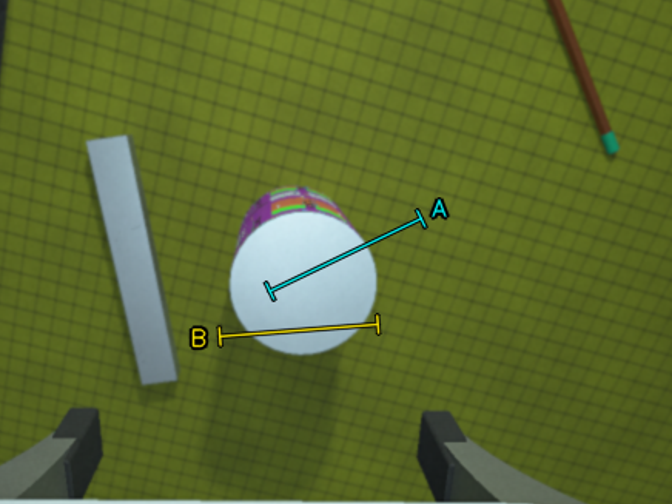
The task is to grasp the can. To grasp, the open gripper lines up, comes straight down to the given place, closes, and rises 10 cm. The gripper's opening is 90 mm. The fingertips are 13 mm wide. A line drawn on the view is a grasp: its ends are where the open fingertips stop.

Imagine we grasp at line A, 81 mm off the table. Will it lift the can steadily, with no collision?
No.
